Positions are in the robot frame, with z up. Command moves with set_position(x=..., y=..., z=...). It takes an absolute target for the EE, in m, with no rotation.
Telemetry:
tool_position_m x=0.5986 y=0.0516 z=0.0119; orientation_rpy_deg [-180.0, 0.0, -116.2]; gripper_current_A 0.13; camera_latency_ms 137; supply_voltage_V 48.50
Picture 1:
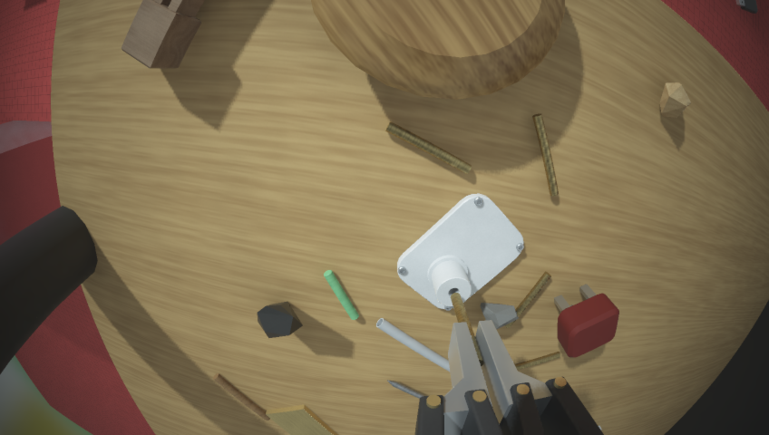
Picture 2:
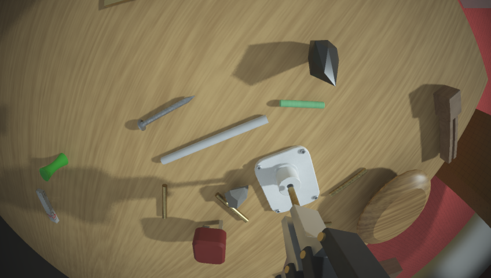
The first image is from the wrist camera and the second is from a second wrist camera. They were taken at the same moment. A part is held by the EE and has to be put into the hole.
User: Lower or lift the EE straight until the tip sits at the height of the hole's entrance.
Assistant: set_position(x=0.5986, y=0.0516, z=0.0083)
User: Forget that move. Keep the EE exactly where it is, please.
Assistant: set_position(x=0.5986, y=0.0516, z=0.0119)
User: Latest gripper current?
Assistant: 0.13 A
